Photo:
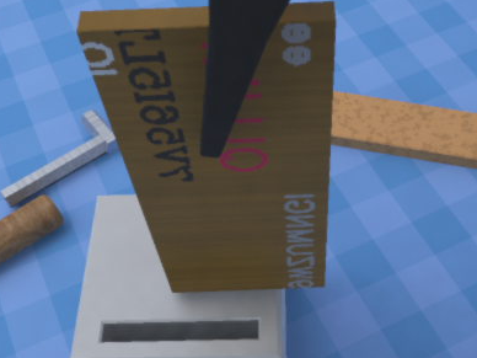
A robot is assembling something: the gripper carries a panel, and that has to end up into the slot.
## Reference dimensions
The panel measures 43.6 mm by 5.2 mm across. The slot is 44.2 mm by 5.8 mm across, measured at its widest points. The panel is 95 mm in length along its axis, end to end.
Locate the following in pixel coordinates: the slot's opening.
(180, 330)

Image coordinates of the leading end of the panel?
(248, 282)

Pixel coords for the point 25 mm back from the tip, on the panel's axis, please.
(241, 236)

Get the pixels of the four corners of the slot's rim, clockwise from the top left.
(103, 322), (258, 319), (258, 337), (100, 341)

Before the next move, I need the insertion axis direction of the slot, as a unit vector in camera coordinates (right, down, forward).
[0.02, 0.53, 0.85]

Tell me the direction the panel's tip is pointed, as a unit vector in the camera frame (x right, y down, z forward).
[0.02, 0.53, 0.85]

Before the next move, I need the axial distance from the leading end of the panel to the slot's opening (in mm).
3 mm

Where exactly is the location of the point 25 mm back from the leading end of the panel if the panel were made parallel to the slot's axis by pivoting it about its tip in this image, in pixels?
(241, 236)

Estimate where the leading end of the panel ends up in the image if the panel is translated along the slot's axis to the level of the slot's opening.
(249, 286)

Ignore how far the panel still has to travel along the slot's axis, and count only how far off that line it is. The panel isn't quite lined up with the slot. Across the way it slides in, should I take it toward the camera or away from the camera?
toward

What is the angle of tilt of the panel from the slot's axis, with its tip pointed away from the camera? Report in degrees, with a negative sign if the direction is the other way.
0.0

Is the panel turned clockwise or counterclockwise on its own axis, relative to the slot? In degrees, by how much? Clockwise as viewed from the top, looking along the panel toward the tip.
counterclockwise, 0.9°
